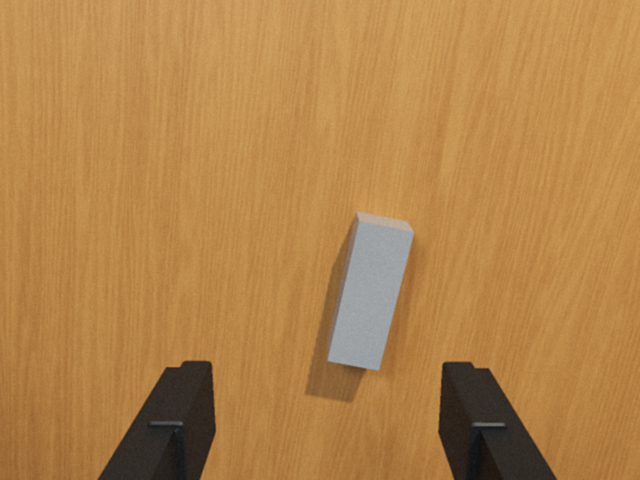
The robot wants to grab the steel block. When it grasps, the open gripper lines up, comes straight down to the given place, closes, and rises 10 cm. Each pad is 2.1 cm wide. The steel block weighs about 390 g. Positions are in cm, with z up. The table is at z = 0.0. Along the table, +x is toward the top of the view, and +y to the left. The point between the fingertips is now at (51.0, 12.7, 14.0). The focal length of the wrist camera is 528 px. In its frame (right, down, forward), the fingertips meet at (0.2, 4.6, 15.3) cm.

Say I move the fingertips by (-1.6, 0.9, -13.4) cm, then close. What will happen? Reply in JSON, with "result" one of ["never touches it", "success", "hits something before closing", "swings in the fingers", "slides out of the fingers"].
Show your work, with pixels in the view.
Open fingertips: (250, 290) and (370, 290)
Their height above the table: 0.6 cm
Way in: a finger hits the steel block at (375, 324).
Answer: {"result": "hits something before closing"}

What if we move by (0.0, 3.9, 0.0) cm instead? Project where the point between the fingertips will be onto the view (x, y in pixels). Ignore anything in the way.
(192, 397)

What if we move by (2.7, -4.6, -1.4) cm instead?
(479, 293)

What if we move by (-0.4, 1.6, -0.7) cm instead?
(273, 398)
